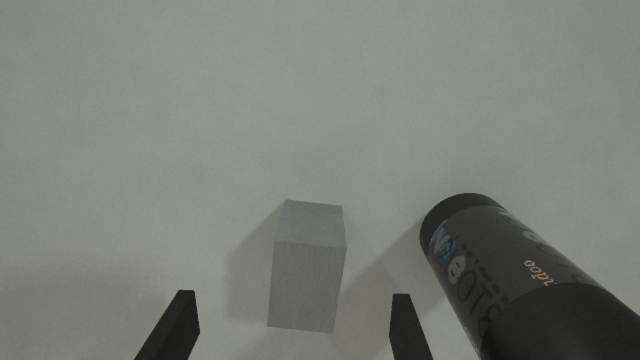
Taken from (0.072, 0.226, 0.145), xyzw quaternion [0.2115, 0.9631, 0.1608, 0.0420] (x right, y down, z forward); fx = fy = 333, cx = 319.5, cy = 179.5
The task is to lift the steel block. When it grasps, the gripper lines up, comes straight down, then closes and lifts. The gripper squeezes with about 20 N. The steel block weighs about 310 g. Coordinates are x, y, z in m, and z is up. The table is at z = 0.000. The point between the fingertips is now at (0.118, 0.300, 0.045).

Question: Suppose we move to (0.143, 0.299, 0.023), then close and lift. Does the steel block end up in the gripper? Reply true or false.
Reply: false

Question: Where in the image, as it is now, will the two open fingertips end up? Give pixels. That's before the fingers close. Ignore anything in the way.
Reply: (166, 293) and (326, 296)

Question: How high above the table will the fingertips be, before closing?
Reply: 0.023 m

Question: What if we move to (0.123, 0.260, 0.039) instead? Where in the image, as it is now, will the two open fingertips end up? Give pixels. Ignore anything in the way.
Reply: (133, 218) and (333, 221)
